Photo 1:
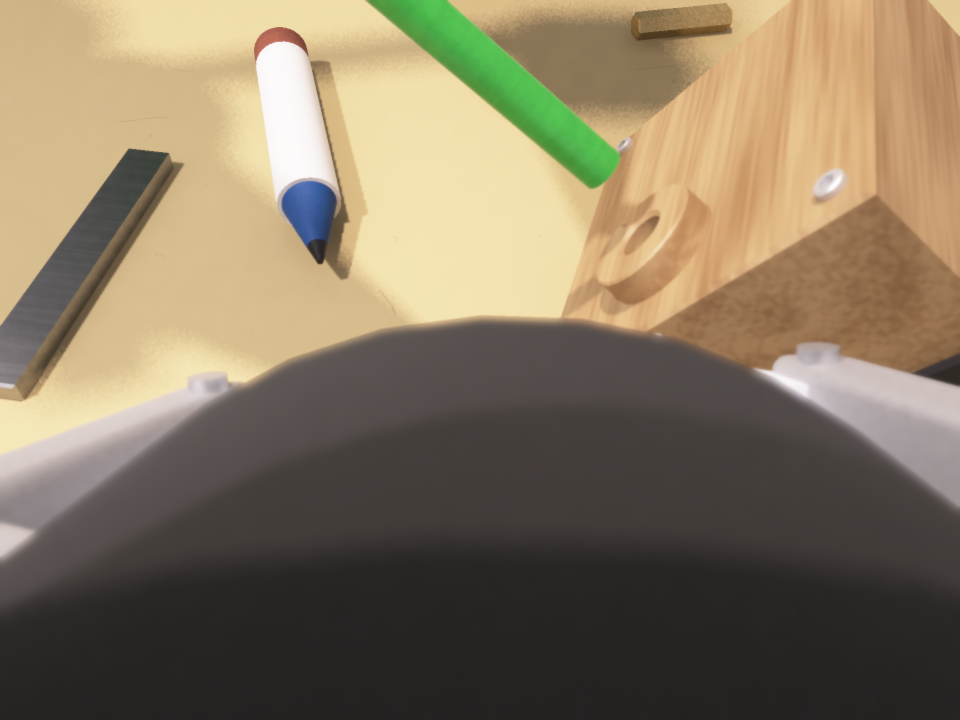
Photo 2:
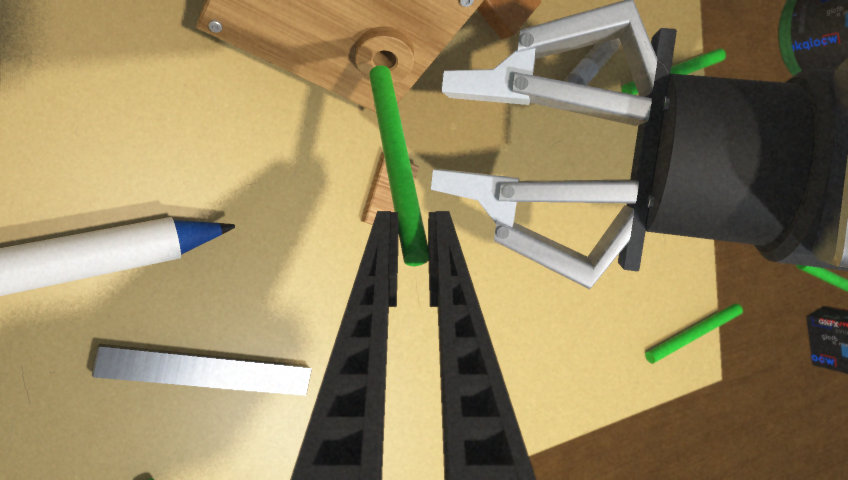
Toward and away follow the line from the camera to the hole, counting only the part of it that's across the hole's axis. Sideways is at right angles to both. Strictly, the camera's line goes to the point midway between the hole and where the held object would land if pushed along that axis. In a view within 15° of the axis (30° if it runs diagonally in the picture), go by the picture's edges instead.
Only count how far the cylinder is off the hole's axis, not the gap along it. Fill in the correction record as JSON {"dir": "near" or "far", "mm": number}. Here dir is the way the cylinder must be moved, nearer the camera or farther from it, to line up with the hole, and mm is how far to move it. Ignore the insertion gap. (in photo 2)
{"dir": "far", "mm": 3.7}

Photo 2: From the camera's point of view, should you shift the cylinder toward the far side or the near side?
The far side

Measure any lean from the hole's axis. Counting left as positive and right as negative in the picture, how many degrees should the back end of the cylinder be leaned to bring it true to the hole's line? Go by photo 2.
9°

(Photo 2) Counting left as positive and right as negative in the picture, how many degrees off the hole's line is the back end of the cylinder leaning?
-9°

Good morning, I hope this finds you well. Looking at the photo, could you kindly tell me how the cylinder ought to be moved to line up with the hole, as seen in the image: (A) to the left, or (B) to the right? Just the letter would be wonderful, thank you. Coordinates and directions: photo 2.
B

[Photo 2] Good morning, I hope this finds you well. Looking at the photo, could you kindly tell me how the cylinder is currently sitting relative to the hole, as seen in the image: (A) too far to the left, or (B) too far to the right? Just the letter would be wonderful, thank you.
A

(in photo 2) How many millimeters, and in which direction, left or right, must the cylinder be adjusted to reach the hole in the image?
1.4 mm, right
